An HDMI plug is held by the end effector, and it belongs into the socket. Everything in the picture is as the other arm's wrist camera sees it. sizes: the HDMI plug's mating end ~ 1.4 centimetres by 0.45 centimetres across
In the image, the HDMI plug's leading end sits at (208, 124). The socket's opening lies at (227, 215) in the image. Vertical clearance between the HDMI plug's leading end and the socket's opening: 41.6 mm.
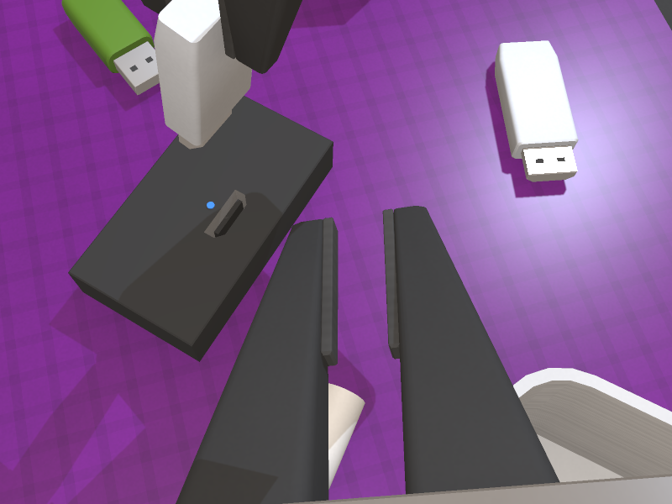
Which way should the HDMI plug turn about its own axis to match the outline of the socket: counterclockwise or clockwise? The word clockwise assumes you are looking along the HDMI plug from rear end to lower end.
counterclockwise
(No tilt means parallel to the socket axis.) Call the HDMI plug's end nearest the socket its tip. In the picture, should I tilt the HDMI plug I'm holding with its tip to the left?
No
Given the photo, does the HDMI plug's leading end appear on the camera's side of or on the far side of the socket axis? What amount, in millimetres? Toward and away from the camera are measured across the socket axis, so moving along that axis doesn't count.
far side, 0.5 mm
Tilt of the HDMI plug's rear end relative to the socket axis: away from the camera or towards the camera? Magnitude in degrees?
towards, 9°
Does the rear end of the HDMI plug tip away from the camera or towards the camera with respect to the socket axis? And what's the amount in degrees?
towards, 9°
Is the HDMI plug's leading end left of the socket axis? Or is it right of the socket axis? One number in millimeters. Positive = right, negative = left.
0.5
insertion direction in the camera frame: [-0.03, 0.41, 0.91]
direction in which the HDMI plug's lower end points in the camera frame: [-0.16, 0.29, 0.94]
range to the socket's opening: 20.3 cm
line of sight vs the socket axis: 27°
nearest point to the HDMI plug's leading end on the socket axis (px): (206, 127)
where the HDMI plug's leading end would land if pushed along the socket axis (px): (229, 212)
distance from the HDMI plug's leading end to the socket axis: 0.7 mm
